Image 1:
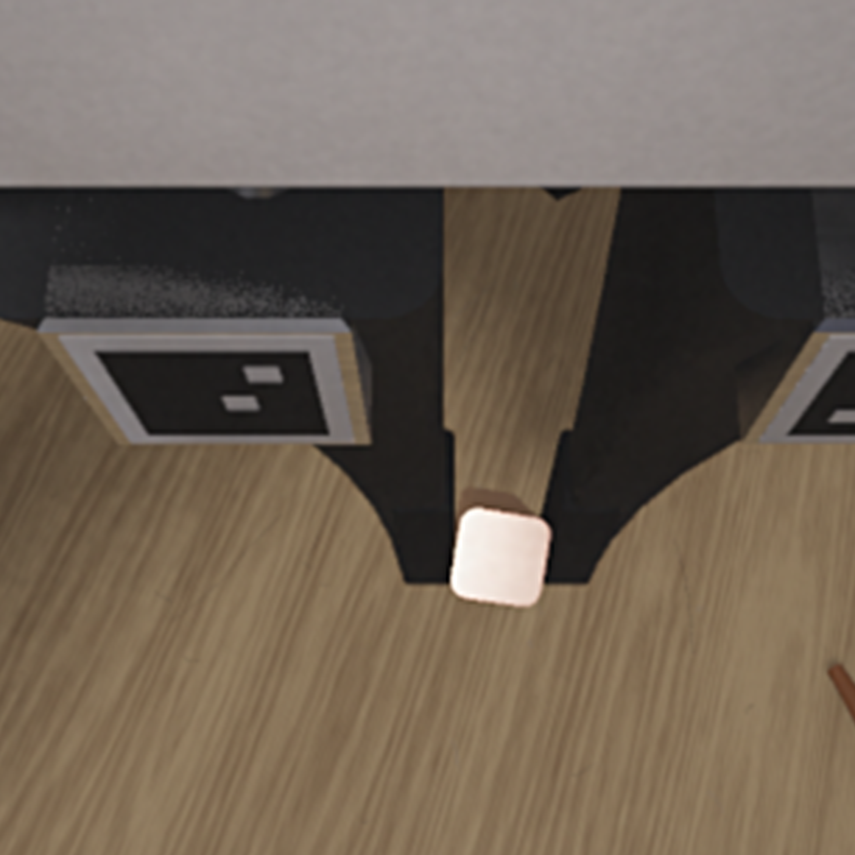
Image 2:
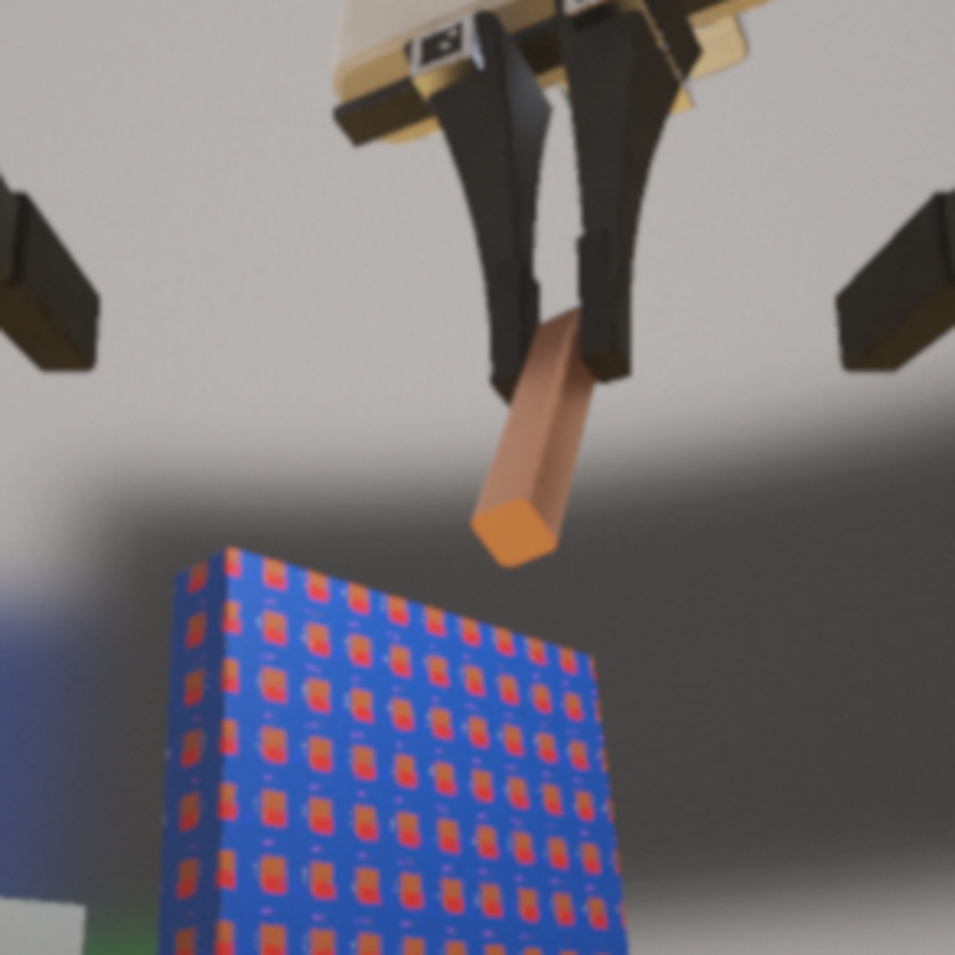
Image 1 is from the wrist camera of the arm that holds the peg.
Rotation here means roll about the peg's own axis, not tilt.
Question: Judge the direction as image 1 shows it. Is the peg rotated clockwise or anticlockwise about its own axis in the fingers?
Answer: Clockwise
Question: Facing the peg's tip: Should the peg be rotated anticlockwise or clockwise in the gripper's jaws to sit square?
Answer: Clockwise
